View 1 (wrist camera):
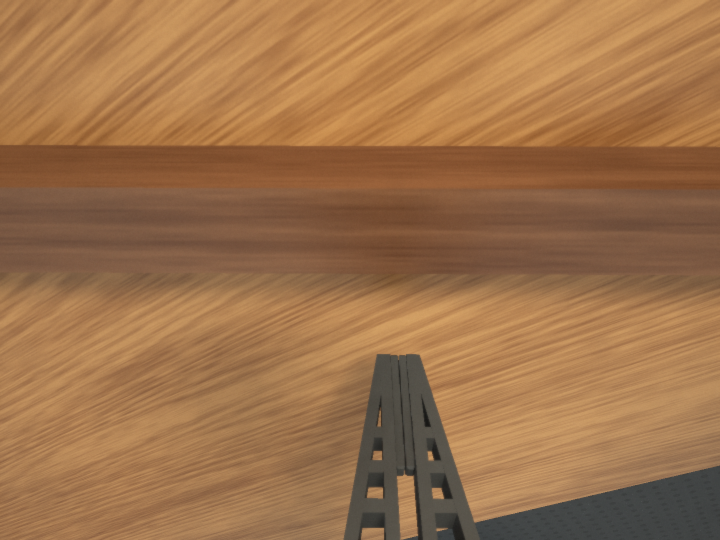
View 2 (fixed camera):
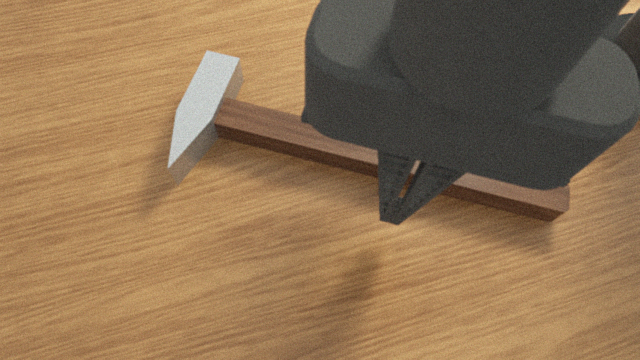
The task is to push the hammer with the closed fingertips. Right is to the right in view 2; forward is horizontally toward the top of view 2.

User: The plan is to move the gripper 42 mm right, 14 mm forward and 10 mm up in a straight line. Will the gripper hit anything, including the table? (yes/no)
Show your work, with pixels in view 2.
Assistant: Path of the gripper's tip: (389, 220) to (456, 194)
Height above the table: 16 mm to 26 mm
Nothing is in the way.
Answer: no
